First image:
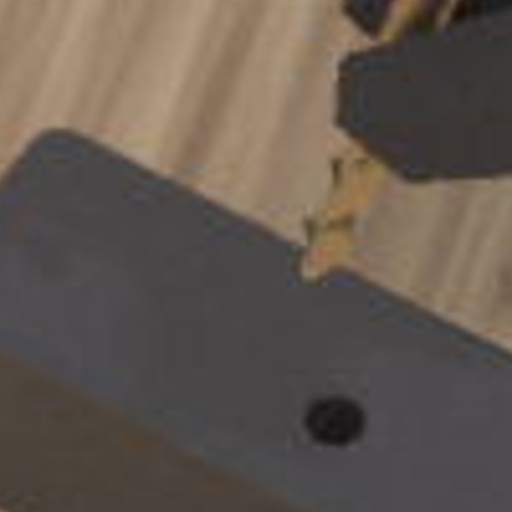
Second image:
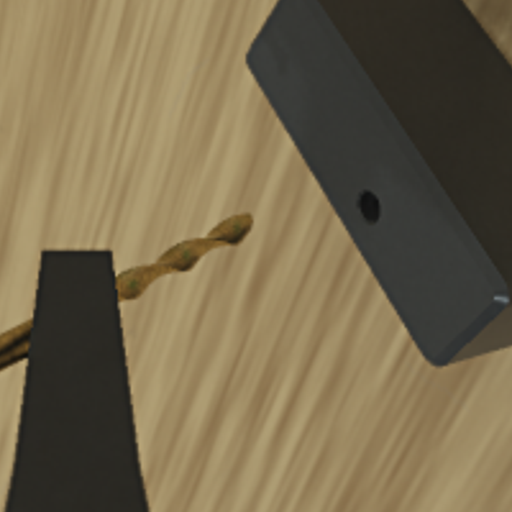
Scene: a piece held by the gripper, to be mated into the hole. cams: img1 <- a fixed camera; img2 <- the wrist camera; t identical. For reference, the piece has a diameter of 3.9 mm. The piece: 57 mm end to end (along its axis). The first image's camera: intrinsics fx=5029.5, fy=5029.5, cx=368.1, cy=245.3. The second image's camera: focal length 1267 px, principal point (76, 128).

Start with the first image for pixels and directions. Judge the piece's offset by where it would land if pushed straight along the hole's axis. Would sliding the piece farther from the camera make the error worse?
Yes

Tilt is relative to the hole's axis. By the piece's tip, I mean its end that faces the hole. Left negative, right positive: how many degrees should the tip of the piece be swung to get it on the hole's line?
13°

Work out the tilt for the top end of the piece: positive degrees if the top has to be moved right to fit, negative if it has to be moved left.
-13°

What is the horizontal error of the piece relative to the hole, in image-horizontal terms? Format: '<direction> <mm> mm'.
left 1 mm

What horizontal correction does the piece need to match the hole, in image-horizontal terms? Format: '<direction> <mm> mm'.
right 1 mm

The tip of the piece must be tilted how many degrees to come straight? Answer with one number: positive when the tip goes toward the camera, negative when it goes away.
+7°

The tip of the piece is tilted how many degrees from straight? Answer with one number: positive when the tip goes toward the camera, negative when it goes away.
-7°
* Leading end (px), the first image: (315, 258)
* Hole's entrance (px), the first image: (335, 418)
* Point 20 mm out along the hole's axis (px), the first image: (325, 275)
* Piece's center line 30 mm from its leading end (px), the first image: (399, 60)
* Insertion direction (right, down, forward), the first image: [0.03, 0.55, 0.83]
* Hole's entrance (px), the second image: (368, 207)
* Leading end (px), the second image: (247, 224)
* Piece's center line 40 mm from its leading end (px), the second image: (21, 341)
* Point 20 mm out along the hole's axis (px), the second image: (255, 230)
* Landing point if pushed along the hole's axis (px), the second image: (365, 200)
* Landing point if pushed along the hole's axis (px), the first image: (325, 409)
